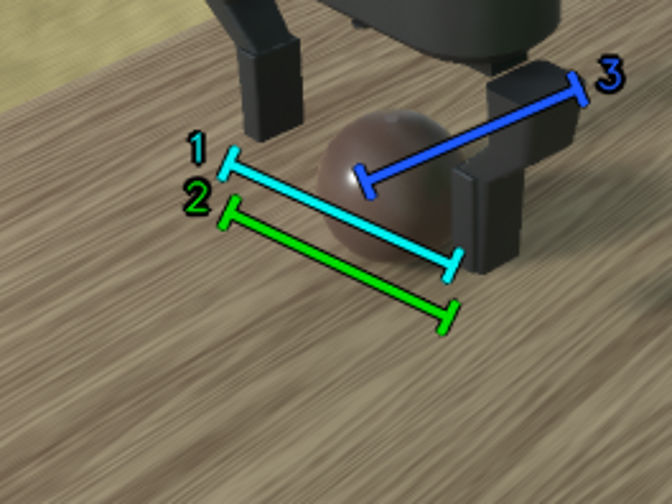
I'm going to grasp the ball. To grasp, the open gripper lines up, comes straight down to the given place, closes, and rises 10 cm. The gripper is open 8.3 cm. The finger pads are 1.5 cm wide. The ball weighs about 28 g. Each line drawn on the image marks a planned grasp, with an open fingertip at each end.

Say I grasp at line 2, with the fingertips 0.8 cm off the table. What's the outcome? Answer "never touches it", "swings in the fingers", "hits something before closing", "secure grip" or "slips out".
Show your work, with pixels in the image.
Open fingertips: (229, 212) and (448, 317)
Way in: clear.
The fingers overlap it by 2.8 cm from their tips.
They meet a corner or a slope.
That's too steep for friction to hold.
Answer: slips out
